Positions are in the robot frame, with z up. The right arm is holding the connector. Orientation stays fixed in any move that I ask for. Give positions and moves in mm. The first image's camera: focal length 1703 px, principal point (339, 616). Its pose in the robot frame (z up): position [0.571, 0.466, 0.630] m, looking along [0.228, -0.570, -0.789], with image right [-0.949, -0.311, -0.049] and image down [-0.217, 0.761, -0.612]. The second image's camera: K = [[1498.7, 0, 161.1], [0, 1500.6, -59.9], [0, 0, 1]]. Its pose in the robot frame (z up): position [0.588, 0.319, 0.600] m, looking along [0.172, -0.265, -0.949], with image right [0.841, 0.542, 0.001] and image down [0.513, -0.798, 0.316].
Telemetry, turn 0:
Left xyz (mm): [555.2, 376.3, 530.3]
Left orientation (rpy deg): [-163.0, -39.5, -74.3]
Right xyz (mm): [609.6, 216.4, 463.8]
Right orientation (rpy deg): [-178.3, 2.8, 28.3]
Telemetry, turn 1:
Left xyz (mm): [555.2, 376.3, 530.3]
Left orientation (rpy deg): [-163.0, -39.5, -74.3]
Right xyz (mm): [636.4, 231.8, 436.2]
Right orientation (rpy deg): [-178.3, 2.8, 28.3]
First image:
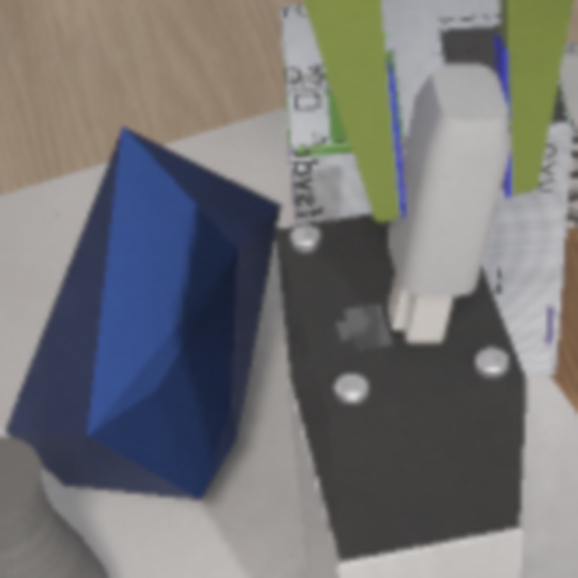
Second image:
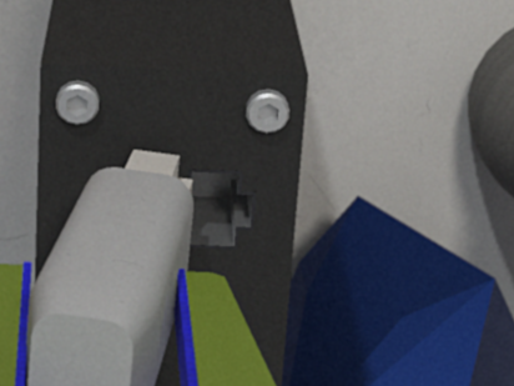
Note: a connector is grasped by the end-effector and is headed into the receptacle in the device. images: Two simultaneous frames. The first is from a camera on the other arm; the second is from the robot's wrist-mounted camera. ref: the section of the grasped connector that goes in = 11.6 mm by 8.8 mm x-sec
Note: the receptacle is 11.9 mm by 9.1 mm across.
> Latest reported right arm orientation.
[-178.3, 2.8, 28.3]

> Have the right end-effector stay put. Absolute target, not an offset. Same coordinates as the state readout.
[636.4, 231.8, 436.2]

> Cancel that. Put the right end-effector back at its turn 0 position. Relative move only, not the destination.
[-26.8, -15.4, 27.6]

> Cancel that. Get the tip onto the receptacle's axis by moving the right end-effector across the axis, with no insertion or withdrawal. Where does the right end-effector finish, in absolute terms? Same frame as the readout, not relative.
[646.6, 232.1, 436.2]
